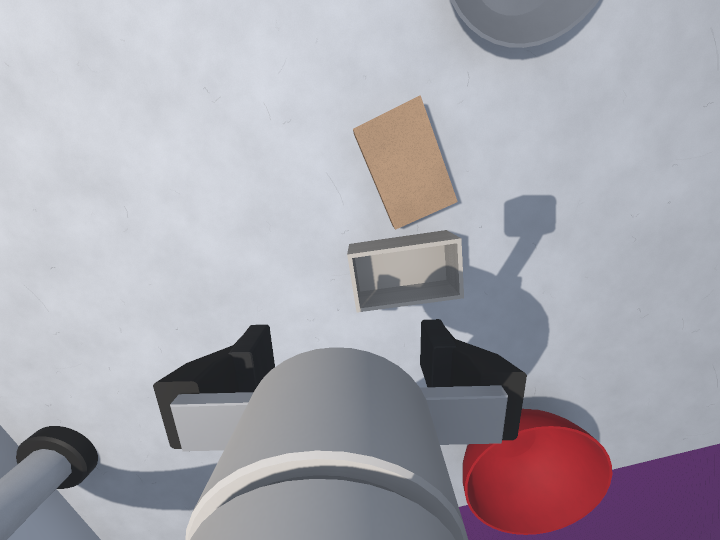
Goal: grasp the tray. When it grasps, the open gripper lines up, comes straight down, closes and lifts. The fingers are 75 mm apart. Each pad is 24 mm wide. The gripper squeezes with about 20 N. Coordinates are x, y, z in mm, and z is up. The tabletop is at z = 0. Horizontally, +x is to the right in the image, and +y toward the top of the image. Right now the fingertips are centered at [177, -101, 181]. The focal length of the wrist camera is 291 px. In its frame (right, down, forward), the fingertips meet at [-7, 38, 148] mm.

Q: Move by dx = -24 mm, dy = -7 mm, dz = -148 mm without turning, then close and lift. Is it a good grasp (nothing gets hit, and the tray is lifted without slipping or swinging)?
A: Yes.
